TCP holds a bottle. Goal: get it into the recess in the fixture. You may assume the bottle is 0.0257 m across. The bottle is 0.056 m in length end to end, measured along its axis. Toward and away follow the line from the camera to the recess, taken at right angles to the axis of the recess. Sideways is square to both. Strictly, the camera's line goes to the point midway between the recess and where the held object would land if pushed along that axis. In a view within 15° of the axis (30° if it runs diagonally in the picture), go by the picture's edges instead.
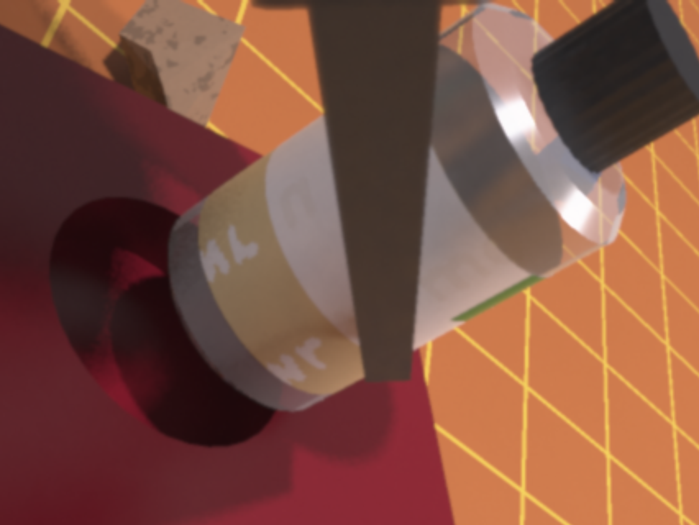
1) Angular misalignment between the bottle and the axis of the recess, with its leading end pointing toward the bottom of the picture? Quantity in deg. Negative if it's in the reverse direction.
-5
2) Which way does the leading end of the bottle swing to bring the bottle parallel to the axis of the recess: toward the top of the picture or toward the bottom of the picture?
down
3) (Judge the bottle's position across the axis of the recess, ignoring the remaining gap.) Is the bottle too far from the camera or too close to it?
Too far from the camera, by 7.0 mm.
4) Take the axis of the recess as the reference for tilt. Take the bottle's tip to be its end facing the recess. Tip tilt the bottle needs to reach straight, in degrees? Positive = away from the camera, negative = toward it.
+4°
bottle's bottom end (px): (242, 315)
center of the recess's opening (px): (175, 319)
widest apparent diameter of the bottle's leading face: 192 px
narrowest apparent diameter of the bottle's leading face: 104 px
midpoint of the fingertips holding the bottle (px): (383, 246)
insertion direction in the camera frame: [-0.72, 0.39, 0.58]
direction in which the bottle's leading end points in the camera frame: [-0.78, 0.36, 0.50]
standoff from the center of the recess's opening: 2.3 mm
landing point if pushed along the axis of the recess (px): (229, 324)
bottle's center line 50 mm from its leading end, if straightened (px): (588, 51)
